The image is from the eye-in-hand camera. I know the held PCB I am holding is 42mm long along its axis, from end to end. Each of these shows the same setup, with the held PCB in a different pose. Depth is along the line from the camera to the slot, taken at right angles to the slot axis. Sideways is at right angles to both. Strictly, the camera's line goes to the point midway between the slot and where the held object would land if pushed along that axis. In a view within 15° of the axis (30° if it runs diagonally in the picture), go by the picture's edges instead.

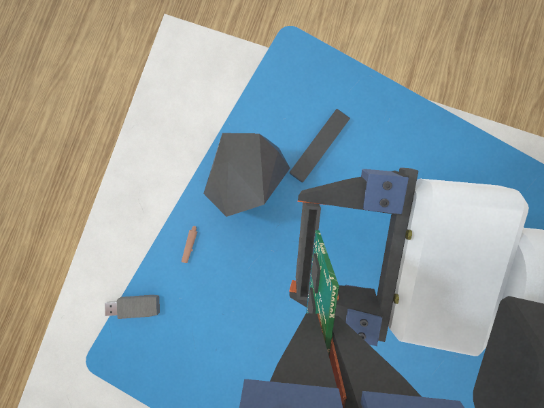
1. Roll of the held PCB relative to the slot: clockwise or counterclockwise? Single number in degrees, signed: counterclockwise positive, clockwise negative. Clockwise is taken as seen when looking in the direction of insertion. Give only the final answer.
0
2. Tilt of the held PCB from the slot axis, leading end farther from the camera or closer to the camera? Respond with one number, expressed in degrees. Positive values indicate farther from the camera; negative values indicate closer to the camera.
0
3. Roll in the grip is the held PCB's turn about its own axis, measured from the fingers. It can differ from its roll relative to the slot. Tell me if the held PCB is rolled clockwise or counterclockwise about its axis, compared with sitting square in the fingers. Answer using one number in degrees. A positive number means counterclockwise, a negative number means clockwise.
0
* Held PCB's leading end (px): [311, 281]
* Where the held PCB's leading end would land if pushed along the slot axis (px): [307, 256]

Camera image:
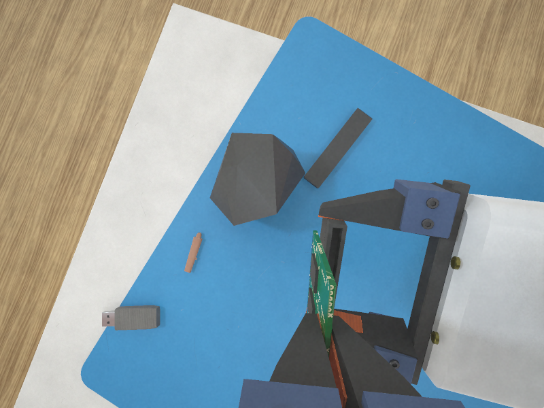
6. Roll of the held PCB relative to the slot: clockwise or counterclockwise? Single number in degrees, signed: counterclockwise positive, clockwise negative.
+3
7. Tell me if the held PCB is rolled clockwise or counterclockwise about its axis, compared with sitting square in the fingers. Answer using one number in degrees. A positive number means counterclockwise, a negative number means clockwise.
+2
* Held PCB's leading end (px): [310, 282]
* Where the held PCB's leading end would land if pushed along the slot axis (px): [310, 277]

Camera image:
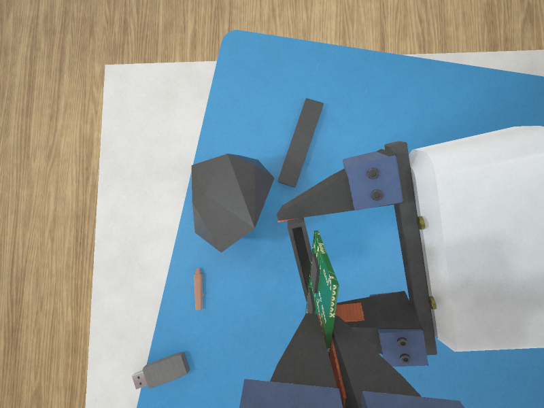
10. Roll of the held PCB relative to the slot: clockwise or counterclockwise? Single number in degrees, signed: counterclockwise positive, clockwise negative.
-18
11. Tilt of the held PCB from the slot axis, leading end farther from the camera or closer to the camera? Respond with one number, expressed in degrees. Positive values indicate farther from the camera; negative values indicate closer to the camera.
0
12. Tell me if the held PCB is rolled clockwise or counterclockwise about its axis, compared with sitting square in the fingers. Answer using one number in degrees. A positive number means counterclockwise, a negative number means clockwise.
0
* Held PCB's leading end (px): [310, 282]
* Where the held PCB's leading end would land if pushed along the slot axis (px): [310, 282]

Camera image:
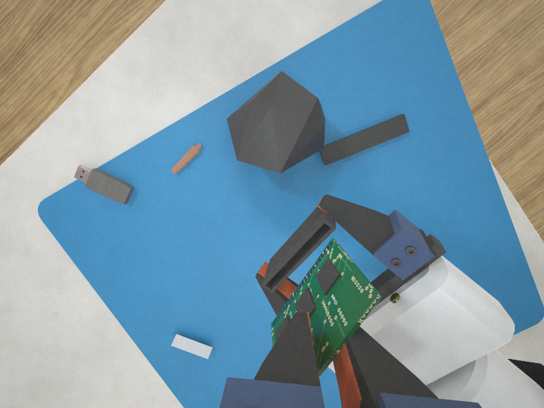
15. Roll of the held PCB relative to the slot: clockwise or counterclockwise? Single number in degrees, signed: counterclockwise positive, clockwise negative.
+3
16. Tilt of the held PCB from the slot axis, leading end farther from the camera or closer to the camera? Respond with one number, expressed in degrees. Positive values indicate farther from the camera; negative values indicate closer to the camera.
+13
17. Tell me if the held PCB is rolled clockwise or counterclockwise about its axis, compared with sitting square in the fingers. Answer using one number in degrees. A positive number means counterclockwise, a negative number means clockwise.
-29
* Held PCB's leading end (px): [302, 282]
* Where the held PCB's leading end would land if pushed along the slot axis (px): [305, 257]

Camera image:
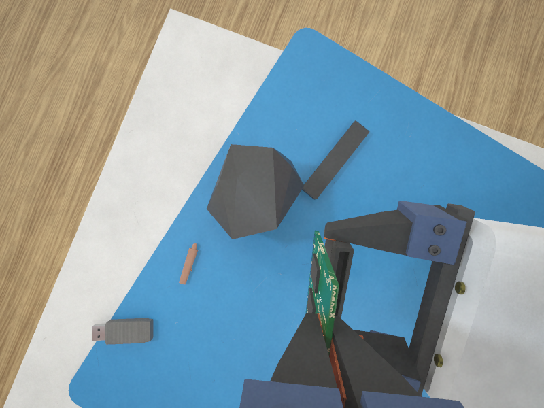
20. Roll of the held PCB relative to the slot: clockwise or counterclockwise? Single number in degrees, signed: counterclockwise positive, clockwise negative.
+2
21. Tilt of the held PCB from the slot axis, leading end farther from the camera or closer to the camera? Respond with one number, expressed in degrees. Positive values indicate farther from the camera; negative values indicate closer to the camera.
0
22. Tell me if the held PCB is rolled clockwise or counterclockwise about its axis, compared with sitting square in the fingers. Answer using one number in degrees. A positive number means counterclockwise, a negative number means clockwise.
0
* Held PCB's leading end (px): [310, 282]
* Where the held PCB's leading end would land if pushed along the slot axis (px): [310, 281]

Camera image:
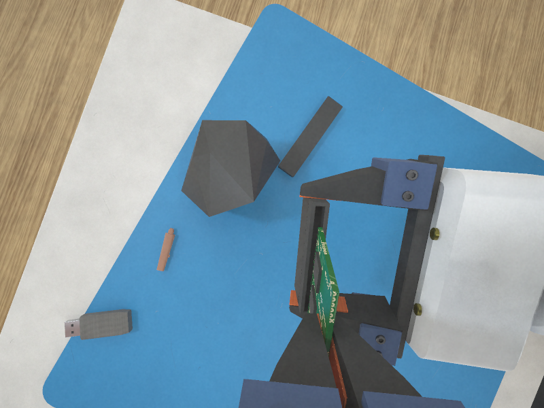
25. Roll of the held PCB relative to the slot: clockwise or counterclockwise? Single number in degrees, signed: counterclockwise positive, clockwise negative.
0
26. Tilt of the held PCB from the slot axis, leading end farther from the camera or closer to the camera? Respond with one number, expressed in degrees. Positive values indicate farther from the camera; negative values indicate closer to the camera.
-1
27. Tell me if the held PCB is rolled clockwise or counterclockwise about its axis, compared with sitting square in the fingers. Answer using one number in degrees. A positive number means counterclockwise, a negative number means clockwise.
0
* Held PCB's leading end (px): [313, 278]
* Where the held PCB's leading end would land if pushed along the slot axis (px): [312, 275]

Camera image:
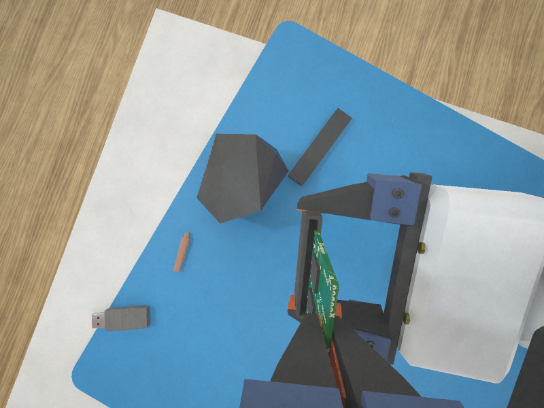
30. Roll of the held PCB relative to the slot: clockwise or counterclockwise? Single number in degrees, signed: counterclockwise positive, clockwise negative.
0
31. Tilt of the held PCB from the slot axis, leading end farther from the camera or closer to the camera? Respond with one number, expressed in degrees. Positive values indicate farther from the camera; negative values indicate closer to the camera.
0
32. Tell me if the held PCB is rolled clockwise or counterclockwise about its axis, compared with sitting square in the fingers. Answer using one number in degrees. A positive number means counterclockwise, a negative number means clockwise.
0
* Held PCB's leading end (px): [310, 282]
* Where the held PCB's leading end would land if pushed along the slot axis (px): [308, 270]

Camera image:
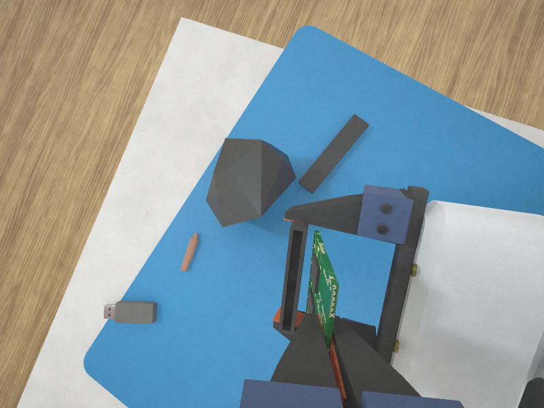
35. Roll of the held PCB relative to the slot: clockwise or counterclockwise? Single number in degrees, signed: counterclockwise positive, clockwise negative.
+1
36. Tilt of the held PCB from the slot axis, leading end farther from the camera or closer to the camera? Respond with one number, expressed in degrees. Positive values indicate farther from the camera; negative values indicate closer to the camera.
0
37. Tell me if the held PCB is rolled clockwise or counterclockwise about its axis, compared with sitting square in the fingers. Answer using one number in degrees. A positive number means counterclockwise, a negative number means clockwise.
0
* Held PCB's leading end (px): [310, 282]
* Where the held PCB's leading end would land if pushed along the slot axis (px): [311, 278]
